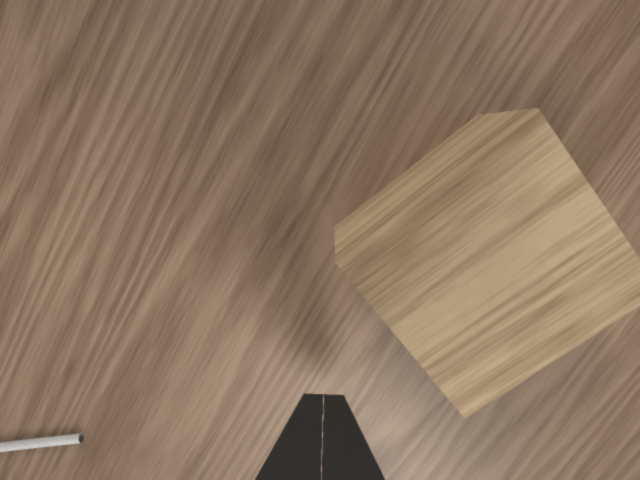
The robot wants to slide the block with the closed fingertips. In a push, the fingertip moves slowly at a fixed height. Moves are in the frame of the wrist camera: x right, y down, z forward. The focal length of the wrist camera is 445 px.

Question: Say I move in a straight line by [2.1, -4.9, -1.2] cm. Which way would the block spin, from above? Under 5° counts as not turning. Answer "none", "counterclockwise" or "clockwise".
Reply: clockwise
